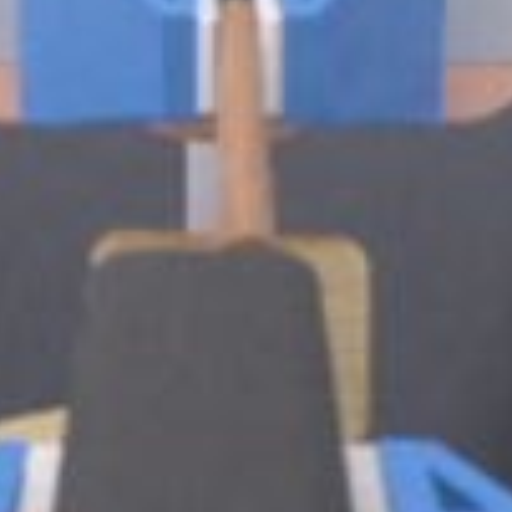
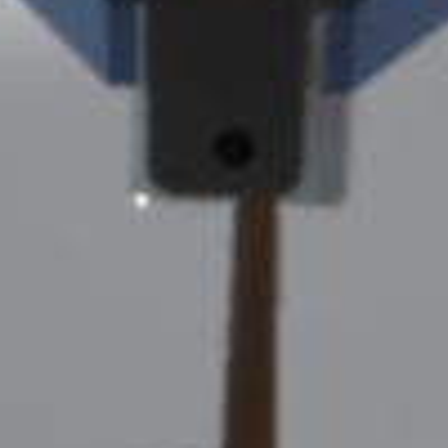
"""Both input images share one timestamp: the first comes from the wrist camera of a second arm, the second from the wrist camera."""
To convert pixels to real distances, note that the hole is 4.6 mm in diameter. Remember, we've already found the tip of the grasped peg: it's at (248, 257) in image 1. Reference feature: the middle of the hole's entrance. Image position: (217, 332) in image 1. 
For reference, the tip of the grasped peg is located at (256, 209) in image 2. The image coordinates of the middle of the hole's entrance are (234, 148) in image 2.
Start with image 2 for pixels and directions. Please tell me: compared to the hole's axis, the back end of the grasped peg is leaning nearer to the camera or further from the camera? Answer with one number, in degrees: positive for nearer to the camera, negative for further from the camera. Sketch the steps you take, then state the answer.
Tip at (256, 209)
20 mm back along its center line: (252, 354)
If it were straight, that would be at (251, 344)
The difference has a component of 10.3 px further from the camera
At about 10.06 px/mm, that's 10.3 / 10.06 = 1.0 mm
Its back end leans asin(1.0 / 20) = 3° that way, so its tip points nearer to the camera
Answer: -3

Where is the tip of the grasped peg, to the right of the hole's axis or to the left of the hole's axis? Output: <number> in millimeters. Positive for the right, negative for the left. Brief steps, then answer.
Tip at (256, 209), hole at (234, 148)
Gap along the axis ≈ 11.5 mm
Pushed straight in, it lands at (258, 147)
Its miss has a component of 24.7 px to the right
Scale that way ≈ 9.98 px/mm
Offset = 24.7 / 9.98 = 2.5 mm
Answer: 2.5

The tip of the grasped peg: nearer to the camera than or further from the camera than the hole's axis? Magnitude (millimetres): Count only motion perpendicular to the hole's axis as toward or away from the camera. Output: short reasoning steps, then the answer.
Tip at (256, 209), hole at (234, 148)
Gap along the axis ≈ 11.5 mm
Pushed straight in, it lands at (258, 147)
Its miss has a component of 2.0 px nearer to the camera
Scale that way ≈ 8.67 px/mm
Offset = 2.0 / 8.67 = 0.2 mm
Answer: nearer, 0.2 mm

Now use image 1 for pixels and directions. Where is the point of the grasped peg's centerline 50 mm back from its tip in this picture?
(237, 17)

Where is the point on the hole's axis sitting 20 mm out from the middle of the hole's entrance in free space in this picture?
(214, 207)

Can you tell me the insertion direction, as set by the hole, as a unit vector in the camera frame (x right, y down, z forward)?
[0.00, 0.27, -0.96]

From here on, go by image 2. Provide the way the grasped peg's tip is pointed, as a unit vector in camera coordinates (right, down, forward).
[0.01, -0.48, 0.88]

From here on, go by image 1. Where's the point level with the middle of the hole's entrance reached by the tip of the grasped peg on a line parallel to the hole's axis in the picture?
(253, 334)

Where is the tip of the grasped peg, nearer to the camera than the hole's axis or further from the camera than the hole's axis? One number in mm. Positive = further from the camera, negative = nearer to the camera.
0.3

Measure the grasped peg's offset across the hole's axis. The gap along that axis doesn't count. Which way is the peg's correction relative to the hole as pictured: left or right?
Left

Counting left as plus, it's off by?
-2.5 mm
